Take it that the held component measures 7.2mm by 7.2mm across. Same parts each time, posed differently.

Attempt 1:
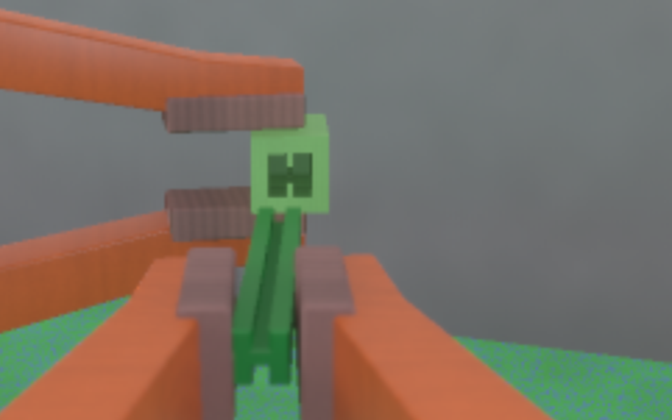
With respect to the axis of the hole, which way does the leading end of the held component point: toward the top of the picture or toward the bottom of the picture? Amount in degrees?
0 deg
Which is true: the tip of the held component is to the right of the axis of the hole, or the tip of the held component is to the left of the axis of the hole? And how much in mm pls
1.7 mm left
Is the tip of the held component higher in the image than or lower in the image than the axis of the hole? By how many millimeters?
4.9 mm lower
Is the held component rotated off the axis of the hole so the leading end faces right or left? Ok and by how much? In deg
2 deg right
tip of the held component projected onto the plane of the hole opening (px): (280, 201)
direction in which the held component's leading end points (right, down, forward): [0.04, -0.31, 0.95]

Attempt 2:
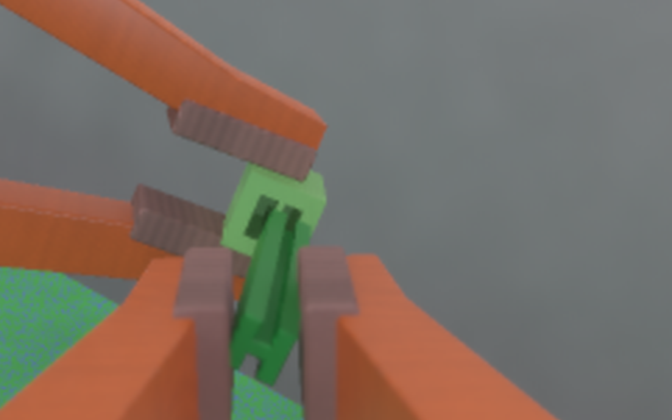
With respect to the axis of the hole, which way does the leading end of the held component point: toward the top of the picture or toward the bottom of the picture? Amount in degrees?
1 deg down
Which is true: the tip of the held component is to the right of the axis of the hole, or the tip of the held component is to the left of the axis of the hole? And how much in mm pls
1.9 mm right
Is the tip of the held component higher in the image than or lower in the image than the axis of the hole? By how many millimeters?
0.2 mm lower
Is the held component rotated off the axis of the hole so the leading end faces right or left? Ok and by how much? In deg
3 deg right
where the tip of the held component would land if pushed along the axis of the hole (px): (283, 224)
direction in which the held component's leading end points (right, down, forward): [0.05, -0.27, 0.96]

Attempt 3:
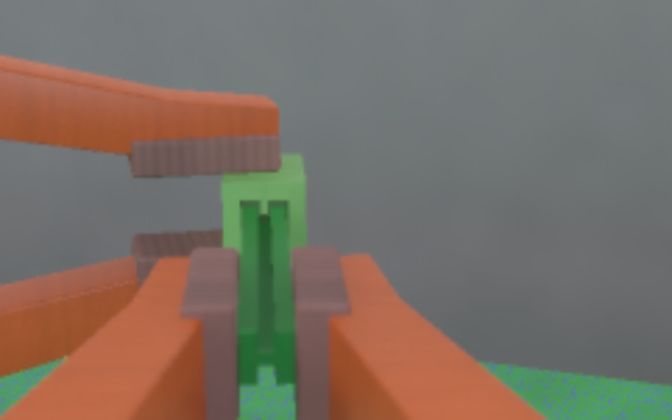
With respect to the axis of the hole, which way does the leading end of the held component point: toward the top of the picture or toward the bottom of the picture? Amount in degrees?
0 deg
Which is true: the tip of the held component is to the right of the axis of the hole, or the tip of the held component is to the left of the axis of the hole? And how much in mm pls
0.0 mm
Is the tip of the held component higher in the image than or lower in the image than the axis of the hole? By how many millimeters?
0.0 mm
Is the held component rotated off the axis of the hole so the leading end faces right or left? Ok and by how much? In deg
0 deg
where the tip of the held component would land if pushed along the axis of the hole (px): (264, 222)
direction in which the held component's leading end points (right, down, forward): [-0.02, -0.31, 0.95]

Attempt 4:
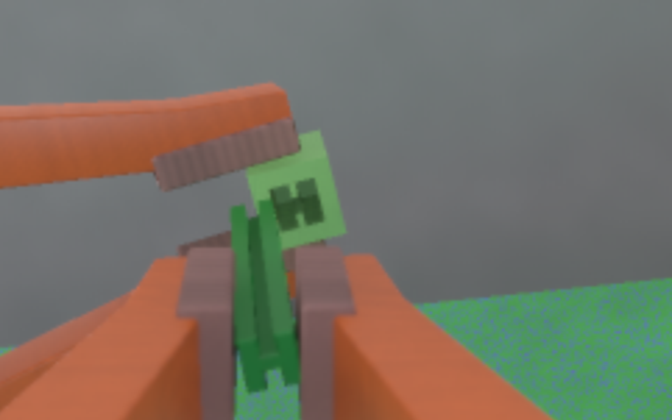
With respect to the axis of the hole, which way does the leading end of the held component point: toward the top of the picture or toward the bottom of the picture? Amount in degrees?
1 deg up
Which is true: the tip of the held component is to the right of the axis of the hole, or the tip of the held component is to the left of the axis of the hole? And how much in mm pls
7.4 mm left
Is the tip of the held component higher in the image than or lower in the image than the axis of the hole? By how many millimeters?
1.5 mm lower
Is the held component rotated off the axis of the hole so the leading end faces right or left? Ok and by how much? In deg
1 deg left
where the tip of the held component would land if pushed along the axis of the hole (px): (254, 214)
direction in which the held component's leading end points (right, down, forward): [-0.05, -0.33, 0.94]

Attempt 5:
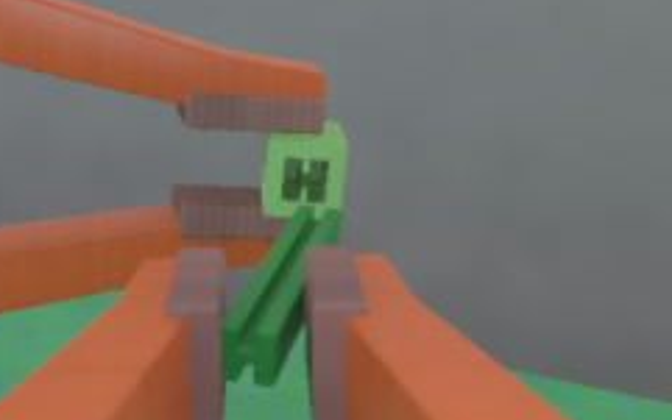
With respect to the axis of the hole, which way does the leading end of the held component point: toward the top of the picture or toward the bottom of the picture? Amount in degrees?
0 deg
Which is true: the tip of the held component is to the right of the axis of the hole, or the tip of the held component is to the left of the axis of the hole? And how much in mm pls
1.8 mm right
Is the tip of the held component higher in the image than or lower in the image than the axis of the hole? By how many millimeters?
4.1 mm lower
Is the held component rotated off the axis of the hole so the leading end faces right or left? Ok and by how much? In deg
11 deg right
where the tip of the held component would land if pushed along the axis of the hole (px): (314, 202)
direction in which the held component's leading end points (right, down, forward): [0.17, -0.30, 0.94]

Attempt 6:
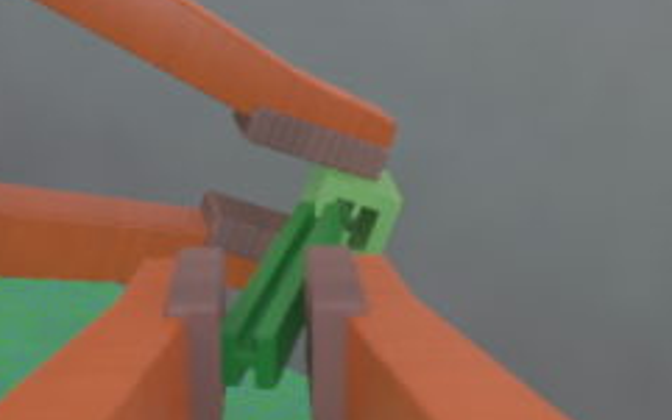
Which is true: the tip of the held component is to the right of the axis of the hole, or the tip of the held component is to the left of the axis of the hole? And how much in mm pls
4.8 mm left
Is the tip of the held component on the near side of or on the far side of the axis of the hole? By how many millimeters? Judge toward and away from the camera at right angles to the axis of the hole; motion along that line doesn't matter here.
4.0 mm to the near side
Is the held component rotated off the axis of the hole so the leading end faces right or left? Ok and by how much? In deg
11 deg right
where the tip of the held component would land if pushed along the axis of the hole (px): (318, 210)
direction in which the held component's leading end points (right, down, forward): [0.18, -0.33, 0.93]
